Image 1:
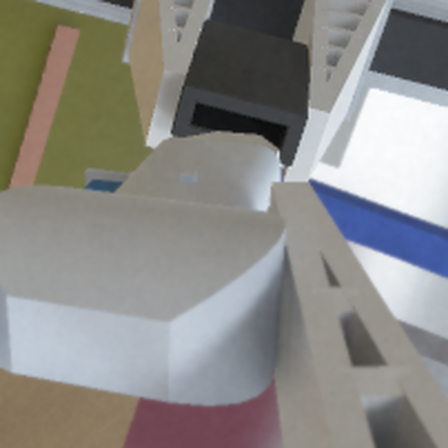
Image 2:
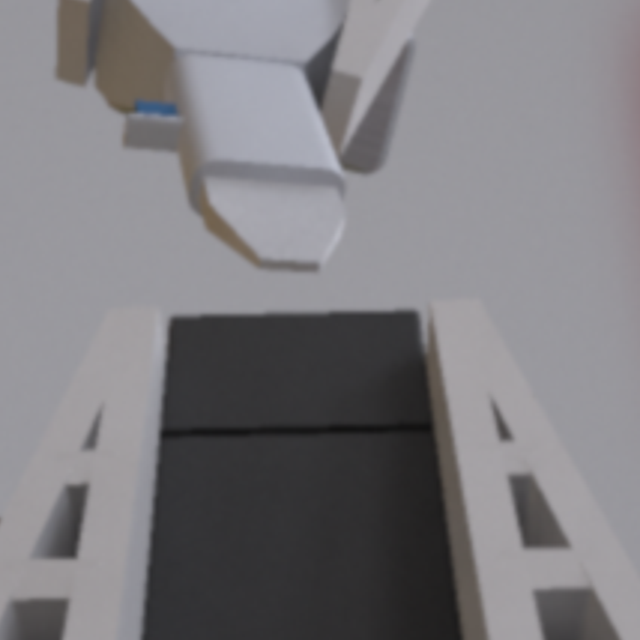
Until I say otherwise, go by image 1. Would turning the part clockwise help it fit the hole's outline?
Yes.
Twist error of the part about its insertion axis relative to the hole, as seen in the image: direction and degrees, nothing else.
counterclockwise 13.5°
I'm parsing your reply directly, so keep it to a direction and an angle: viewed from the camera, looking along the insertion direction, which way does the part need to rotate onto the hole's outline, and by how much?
clockwise 13.5°
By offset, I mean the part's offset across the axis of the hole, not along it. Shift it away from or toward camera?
Away
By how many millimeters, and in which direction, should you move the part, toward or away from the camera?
6 mm away from the camera
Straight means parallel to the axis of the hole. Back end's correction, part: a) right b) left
a
